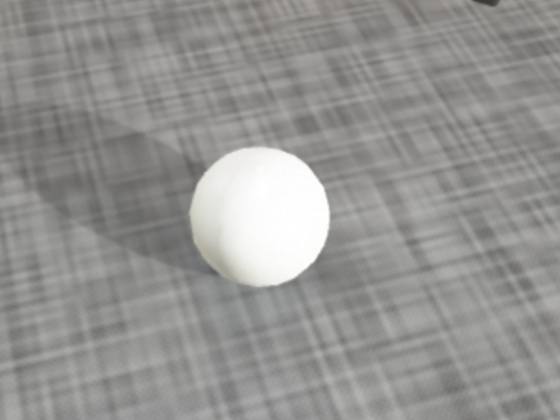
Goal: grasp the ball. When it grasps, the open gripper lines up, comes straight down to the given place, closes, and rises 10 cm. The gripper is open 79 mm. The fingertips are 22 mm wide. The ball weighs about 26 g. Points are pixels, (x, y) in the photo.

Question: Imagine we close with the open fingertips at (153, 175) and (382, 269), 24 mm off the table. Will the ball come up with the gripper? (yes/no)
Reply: yes
